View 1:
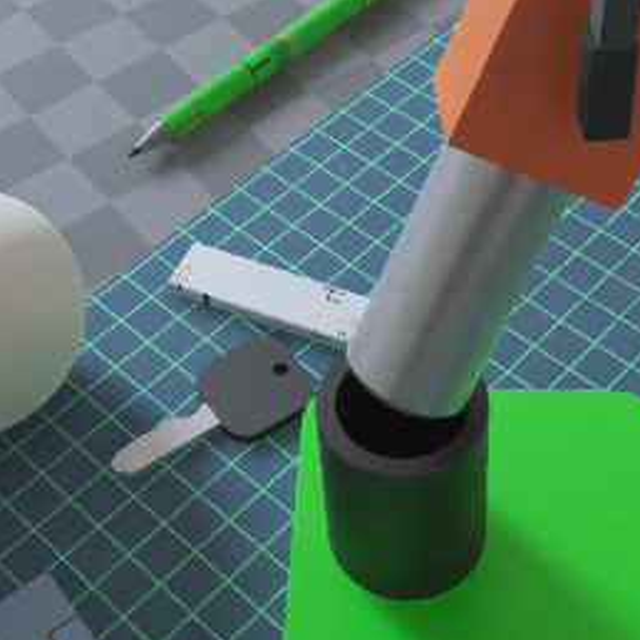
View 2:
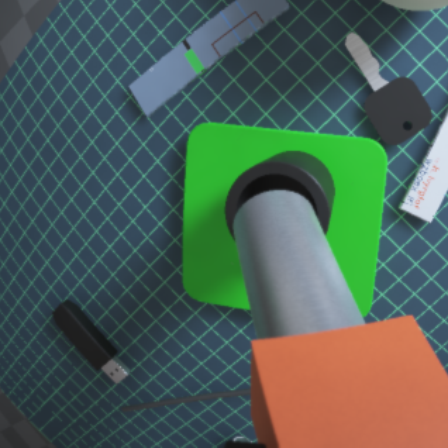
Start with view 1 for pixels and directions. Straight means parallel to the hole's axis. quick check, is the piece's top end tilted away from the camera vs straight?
yes
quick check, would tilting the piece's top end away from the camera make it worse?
yes
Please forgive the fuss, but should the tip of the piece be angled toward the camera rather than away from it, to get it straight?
No
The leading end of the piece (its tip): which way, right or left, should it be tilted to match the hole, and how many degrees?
Right, 25°
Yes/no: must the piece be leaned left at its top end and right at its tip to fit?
yes
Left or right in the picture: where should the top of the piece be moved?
Left
